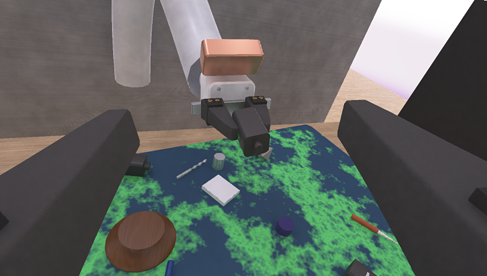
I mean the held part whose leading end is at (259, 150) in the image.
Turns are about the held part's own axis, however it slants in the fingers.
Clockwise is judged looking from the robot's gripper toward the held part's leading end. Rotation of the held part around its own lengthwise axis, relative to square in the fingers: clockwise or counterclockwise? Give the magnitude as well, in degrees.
Clockwise, 9.7 degrees
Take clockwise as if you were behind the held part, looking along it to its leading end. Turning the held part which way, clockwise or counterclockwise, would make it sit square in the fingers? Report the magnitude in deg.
Counterclockwise, 9.7 degrees
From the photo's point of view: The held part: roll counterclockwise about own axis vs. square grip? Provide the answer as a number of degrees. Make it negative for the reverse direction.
+9.7
